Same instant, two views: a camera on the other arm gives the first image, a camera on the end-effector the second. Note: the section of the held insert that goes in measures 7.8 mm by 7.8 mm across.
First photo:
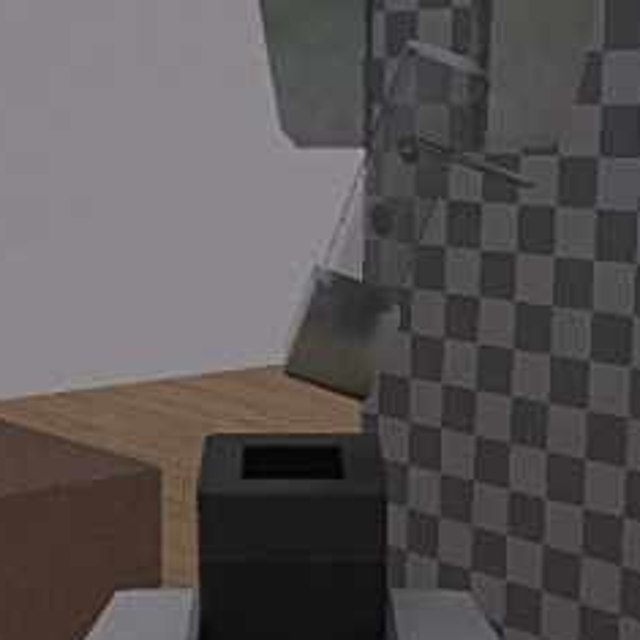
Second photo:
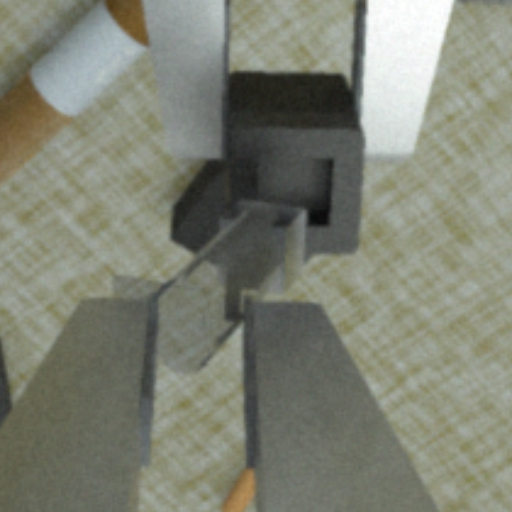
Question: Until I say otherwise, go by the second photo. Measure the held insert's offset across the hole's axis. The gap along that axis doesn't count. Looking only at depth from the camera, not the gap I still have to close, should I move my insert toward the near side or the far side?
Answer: Toward the near side.
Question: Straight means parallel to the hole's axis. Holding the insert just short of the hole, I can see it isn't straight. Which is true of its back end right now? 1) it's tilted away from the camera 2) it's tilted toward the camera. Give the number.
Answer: 2
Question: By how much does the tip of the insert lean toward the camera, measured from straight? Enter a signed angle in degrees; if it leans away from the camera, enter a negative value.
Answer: -7.1°
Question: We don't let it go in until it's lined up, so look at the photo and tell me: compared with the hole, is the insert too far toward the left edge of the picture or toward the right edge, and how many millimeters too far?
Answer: Toward the left edge, 3.1 mm
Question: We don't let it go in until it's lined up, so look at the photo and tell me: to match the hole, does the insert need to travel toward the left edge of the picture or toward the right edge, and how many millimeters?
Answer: Toward the right edge, 3.1 mm
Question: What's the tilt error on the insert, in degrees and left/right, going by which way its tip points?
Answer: 19.0° right
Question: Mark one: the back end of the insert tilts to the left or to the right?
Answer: left
